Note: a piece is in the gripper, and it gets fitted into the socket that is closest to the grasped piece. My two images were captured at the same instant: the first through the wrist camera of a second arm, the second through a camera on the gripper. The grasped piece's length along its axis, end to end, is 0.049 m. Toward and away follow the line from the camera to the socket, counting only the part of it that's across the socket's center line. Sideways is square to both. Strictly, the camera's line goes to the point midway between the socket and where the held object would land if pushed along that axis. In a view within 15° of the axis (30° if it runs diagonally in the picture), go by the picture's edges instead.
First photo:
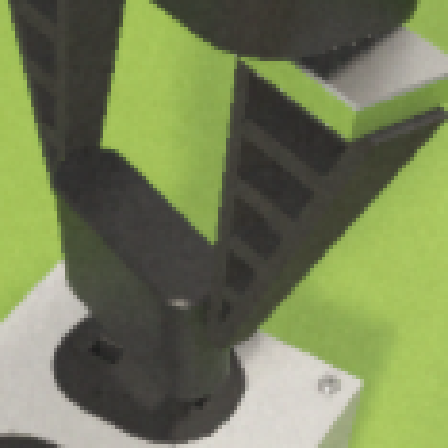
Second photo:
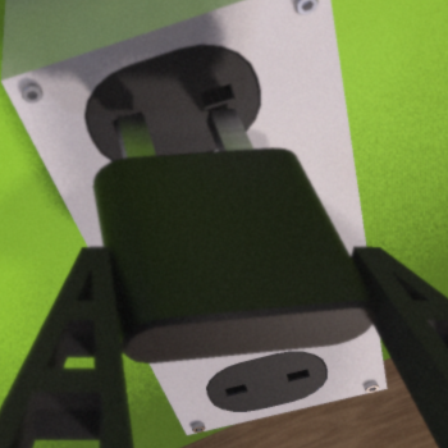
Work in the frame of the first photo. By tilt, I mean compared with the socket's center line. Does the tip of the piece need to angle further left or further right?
Further left
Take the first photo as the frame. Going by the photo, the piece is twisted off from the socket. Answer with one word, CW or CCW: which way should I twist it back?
CCW
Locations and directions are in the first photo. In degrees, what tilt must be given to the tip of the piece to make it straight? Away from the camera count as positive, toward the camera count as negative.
-7°
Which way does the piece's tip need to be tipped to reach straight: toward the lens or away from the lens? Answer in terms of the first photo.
Toward the lens, by 7°.
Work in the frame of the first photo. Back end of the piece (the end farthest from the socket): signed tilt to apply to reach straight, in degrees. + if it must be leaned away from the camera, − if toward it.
7°
